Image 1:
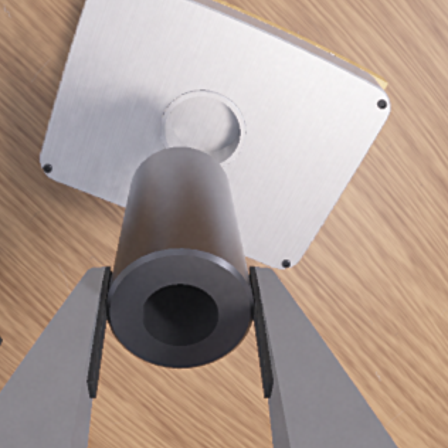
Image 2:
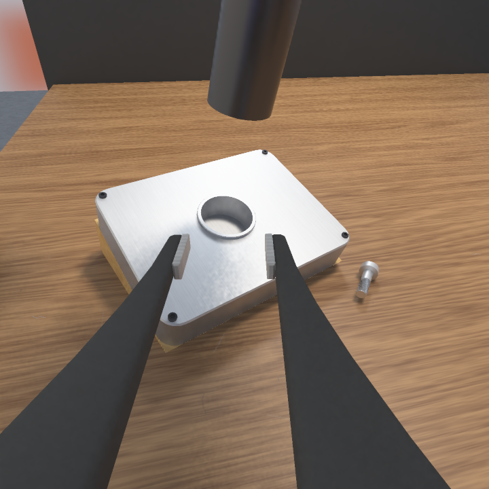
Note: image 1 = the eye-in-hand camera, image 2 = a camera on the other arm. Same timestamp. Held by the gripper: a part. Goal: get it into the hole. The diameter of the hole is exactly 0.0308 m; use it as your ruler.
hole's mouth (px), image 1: (202, 132)
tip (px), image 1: (180, 194)
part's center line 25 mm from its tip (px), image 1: (180, 234)
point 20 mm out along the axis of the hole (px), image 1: (197, 151)
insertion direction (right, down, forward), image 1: [0.13, -0.60, 0.79]
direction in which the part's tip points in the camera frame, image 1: [0.00, -0.55, 0.83]
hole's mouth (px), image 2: (227, 214)
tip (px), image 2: (239, 105)
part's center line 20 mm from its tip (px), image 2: (249, 57)
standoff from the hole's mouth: 67 mm
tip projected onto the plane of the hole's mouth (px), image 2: (219, 209)
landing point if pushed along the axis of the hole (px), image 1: (202, 118)

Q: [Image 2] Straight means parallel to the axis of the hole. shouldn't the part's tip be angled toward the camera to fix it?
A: no

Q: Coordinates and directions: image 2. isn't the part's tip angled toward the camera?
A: yes

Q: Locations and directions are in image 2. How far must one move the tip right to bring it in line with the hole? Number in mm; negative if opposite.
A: 5

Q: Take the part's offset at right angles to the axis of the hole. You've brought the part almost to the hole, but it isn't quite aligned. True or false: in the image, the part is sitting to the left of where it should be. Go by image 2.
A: True

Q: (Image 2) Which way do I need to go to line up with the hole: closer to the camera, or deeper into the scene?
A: Closer to the camera.

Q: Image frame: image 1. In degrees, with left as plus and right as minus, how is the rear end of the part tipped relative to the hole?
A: -6°

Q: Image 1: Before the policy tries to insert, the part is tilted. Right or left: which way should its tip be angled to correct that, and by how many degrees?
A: Right, 6 degrees
